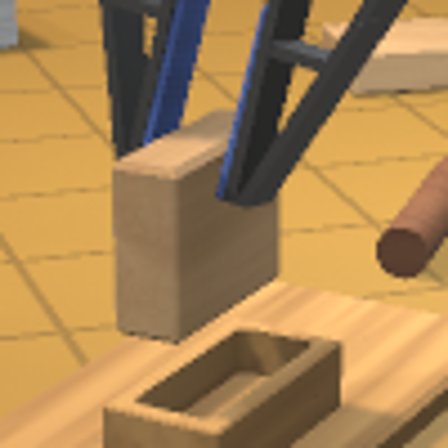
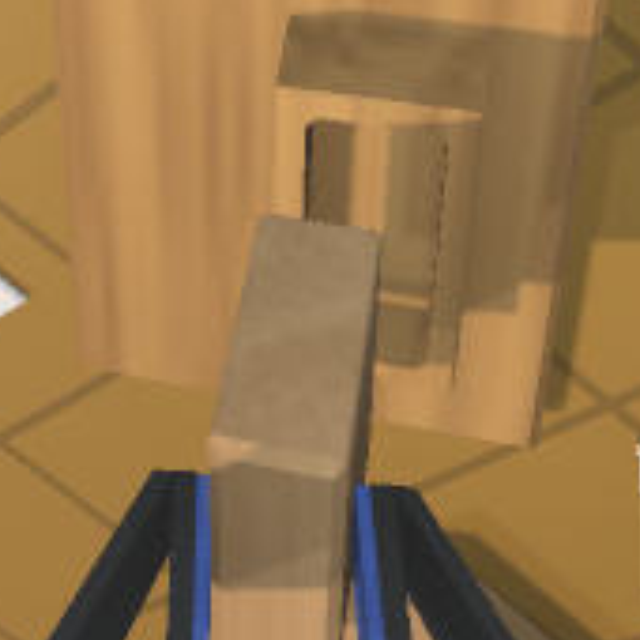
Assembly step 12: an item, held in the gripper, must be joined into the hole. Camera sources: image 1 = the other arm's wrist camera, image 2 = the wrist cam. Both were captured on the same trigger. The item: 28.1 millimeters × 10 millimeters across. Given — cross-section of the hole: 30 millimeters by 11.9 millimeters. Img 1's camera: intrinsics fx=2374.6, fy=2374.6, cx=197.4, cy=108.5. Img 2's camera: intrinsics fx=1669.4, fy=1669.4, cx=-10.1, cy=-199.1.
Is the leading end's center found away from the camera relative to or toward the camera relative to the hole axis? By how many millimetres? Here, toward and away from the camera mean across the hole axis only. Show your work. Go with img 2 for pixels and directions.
Img 2: leading end at (317,329), hole at (368,249)
Img 1: leading end at (200,306), hole at (226,371)
Let g be the gap along the axis, d the offset away from img 2's camera, and s the offset to the right in img 2
s ≈ -3.4 mm
In img 2 it looks 7.4 mm out along the axis: 0.73 g + 0.68 d + 0.01 s = 7.4
In img 1 it looks 8.6 mm out along the axis: 0.92 g - 0.34 d - 0.21 s = 8.6
Solving: g = 9.0 mm, d = 1.2 mm
Answer: Away, 1.2 mm
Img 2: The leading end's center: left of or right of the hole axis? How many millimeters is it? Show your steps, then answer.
Leading end at (317,329), hole at (368,249)
Gap along the axis ≈ 9.0 mm
Pushed straight in, it lands at (329,251)
Its miss has a component of 38.6 px left
Scale that way ≈ 11.45 px/mm
Offset = 38.6 / 11.45 = 3.4 mm
Answer: Left, 3.4 mm
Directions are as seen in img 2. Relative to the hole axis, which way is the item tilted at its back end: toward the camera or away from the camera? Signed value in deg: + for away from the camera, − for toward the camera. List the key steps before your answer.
Leading end at (317,329)
20 mm back along its center line: (281,533)
If it were straight, that would be at (287,534)
The difference has a component of 0.3 px away from the camera
At about 7.84 px/mm, that's 0.3 / 7.84 = 0.0 mm
Its back end leans asin(0.0 / 20) = 0° that way
Answer: 0
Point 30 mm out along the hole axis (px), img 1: (227,159)
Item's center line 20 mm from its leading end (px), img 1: (197,164)
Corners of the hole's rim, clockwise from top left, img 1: (130,401), (241,326), (316,343), (209,420)
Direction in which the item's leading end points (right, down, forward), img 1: [0.02, 0.96, 0.28]
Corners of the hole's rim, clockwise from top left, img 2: (305,116), (448,135), (425,371), (297,349)
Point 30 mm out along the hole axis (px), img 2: (332,547)
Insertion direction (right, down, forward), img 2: [0.27, -0.53, 0.80]
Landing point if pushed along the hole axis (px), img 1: (200,369)
